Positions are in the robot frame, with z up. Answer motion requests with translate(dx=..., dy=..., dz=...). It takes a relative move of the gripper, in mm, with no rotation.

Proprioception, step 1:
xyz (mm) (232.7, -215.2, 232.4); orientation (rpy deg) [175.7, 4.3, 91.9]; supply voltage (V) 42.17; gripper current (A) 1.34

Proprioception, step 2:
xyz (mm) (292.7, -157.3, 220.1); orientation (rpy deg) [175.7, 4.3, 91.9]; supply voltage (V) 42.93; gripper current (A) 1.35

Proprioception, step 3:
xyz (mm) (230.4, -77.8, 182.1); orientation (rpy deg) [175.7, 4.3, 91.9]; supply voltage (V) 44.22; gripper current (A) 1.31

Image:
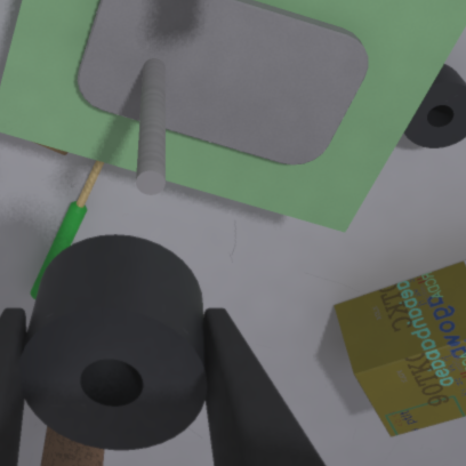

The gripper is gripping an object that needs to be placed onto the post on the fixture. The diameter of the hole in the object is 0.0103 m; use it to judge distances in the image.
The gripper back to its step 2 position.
translate(dx=62.3, dy=-79.5, dz=38.0)
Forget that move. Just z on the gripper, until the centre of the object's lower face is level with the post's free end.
translate(dx=0.0, dy=0.0, dz=-41.8)
